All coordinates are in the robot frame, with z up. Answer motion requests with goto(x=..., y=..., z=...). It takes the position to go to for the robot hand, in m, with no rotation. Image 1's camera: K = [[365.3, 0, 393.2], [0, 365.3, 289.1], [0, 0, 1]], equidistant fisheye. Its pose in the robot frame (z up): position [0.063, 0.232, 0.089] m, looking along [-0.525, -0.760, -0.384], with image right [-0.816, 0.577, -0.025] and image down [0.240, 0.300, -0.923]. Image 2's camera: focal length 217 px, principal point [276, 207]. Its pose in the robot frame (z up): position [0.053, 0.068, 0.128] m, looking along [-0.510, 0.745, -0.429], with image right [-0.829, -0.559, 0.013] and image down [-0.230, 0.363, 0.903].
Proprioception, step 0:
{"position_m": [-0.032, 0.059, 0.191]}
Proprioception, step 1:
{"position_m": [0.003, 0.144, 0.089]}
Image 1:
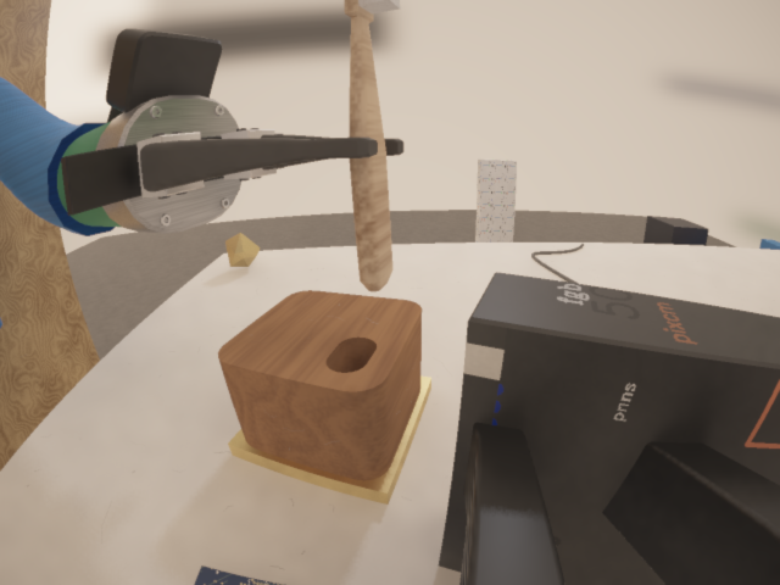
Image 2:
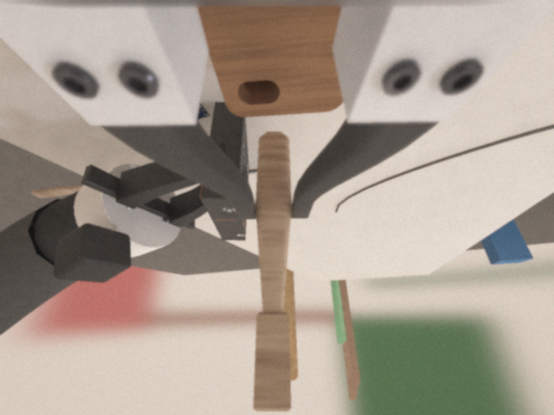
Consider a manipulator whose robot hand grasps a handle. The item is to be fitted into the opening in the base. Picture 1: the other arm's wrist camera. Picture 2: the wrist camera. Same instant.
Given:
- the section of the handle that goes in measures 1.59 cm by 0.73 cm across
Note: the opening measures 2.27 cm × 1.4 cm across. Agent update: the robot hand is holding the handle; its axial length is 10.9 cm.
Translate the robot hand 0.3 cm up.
goto(x=0.003, y=0.144, z=0.092)

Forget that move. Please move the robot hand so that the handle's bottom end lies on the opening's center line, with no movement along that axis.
goto(x=0.014, y=0.142, z=0.089)

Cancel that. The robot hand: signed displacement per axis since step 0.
[0.035, 0.085, -0.102]
